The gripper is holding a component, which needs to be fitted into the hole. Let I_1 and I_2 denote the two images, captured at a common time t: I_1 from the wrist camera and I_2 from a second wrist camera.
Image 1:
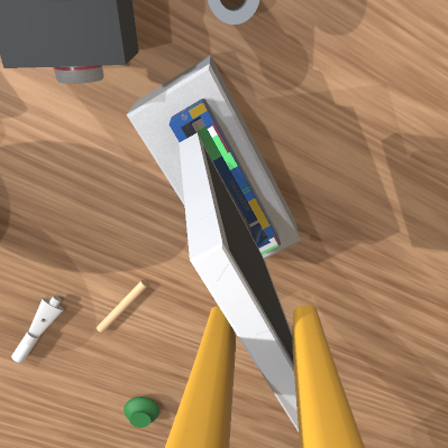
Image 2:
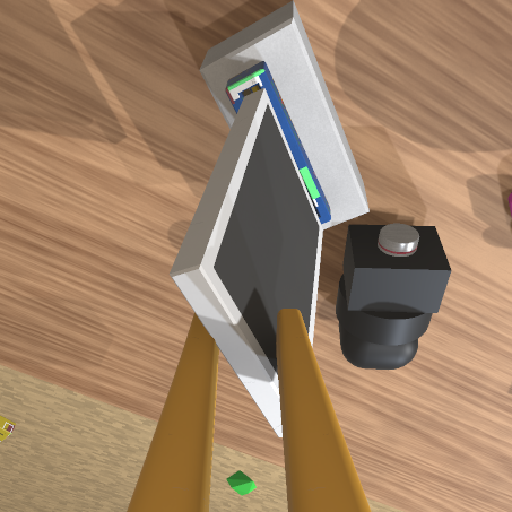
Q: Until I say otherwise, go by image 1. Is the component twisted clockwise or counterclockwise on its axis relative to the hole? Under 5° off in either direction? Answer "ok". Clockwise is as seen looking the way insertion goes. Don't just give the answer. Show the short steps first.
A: Across its tip, its midline runs from [218, 209] to [232, 202]
Matched to the hole, that would run from [218, 210] to [232, 201]
So it's rolled about 2° clockwise
Answer: ok

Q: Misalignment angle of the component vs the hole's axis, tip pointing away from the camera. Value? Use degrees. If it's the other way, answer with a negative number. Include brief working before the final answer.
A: If it were straight, the component would be seen about 21° from end-on
It's seen about 20° from end-on
Its tail end leans 21 - 20 = 1° toward the camera, so its tip points away from the camera
Answer: 1

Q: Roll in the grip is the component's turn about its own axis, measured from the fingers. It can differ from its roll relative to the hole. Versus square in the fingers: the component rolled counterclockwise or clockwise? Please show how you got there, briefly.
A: Across its tip, its midline runs from [218, 209] to [232, 202]
Square in the fingers, that would run from [217, 206] to [233, 205]
So it's rolled about 25° counterclockwise
Answer: counterclockwise

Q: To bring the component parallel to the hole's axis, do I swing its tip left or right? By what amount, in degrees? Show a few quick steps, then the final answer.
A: Tip at [225, 206]
50 mm back along its center line: [238, 252]
If it were straight, that would be at [226, 255]
The difference has a component of 11.6 px right
At about 2.7 px/mm, that's 11.6 / 2.7 = 4.3 mm
Its tail end leans asin(4.3 / 50) = 5° that way, so its tip points left
Answer: right, 5°

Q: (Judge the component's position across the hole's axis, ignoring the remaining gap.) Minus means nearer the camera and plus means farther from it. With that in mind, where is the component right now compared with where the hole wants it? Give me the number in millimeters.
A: +3.0 mm

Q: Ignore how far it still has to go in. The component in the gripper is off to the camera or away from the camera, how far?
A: Away from the camera, 3.0 mm.

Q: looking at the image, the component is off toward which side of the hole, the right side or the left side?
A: the left side

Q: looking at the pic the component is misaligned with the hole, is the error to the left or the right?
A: to the left

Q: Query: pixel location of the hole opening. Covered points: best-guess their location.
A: [229, 188]

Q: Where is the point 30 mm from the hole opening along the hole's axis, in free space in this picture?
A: [230, 212]

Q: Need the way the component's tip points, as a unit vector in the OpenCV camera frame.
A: [-0.14, -0.55, 0.82]

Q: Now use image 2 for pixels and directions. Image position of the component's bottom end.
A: [287, 167]

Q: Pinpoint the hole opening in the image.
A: [282, 160]

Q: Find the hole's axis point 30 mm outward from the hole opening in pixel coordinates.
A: [281, 192]

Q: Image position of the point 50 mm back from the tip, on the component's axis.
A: [273, 232]

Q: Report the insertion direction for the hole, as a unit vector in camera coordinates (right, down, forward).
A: [0.08, -0.69, 0.72]

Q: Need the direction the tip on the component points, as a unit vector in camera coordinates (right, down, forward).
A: [0.17, -0.70, 0.70]

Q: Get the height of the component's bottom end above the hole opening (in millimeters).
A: 13.9 mm

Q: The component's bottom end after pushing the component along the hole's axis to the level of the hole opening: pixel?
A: [287, 153]

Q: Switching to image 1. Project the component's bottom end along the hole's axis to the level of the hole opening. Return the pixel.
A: [224, 195]
